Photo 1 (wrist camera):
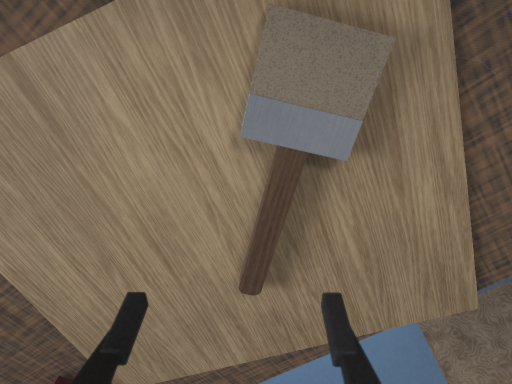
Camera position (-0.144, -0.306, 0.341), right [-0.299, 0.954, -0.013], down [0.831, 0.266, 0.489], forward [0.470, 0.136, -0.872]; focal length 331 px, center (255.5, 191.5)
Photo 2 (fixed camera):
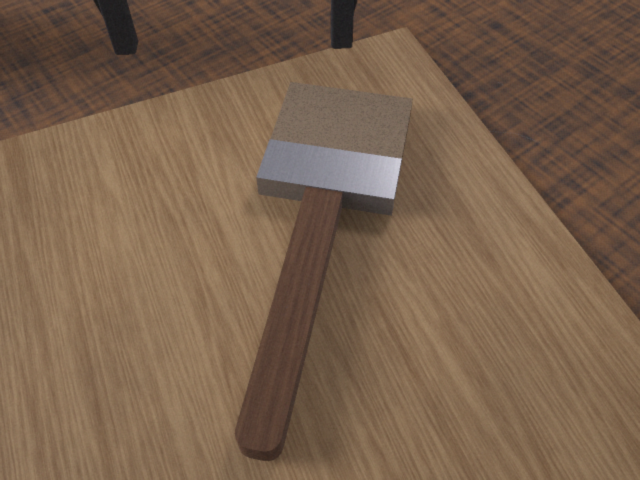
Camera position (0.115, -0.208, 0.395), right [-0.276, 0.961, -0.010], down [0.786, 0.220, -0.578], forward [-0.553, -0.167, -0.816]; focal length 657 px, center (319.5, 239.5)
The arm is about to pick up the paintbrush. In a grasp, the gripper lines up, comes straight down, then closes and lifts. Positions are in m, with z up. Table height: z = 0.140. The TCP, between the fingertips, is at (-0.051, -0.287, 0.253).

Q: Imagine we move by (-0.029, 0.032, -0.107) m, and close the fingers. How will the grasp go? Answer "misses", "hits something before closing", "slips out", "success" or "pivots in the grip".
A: success
